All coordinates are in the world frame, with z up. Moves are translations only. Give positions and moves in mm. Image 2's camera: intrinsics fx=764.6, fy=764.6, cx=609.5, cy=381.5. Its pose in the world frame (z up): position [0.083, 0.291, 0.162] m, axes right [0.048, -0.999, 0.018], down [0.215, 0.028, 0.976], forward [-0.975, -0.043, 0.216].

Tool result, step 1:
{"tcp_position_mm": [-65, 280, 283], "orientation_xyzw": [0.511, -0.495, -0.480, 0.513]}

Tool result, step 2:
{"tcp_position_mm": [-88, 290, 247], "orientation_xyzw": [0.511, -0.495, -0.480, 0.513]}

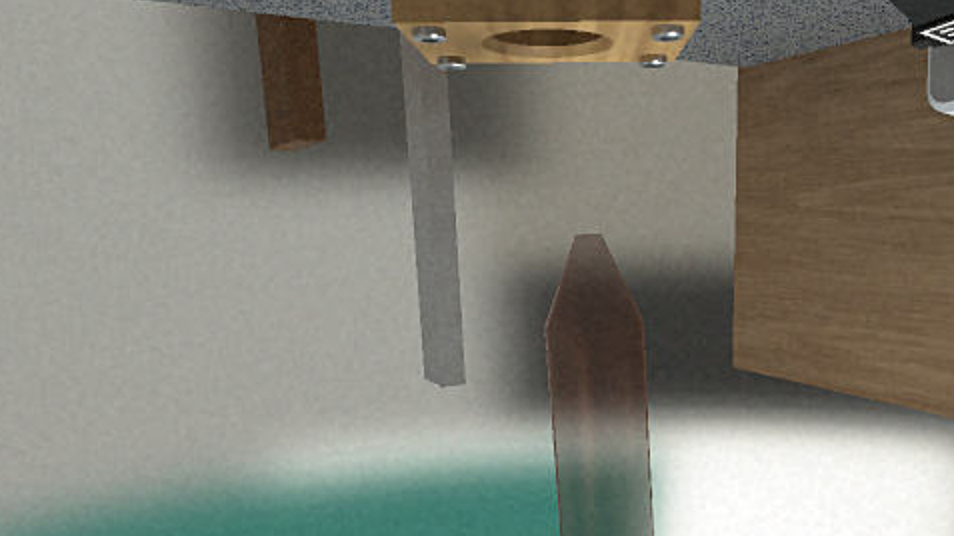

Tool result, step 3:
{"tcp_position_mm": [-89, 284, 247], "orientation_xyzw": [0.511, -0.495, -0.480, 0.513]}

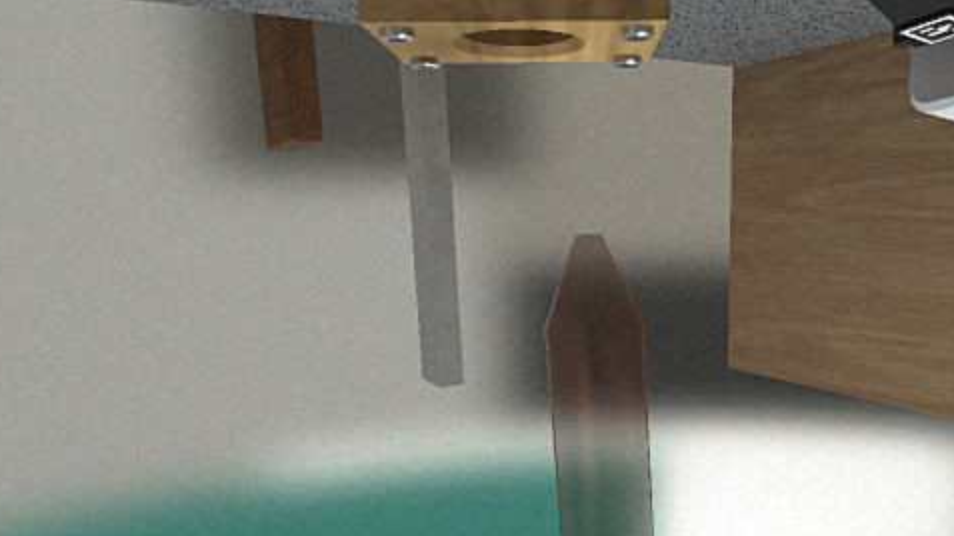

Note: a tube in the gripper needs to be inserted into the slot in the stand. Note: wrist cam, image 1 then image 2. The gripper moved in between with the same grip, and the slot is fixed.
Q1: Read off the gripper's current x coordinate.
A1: -89 mm

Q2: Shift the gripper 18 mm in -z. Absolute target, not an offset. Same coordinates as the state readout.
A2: [-89, 284, 229]
